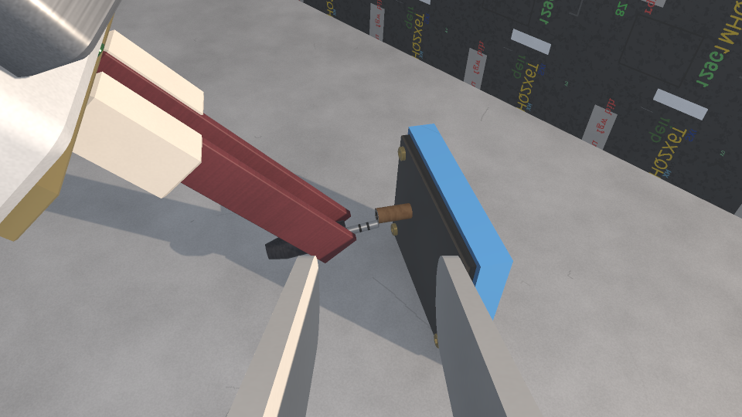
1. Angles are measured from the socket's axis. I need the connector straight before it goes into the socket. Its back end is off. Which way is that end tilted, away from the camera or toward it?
Away from the camera.
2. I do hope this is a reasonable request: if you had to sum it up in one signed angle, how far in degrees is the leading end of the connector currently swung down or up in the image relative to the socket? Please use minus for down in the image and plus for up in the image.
+5.1°
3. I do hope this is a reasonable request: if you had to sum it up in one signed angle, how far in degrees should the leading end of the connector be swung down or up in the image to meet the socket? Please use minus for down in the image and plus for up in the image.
-5.1°
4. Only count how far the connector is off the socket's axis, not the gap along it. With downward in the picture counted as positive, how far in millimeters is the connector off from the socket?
+3.3 mm
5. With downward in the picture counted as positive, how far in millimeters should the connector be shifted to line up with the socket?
-3.3 mm
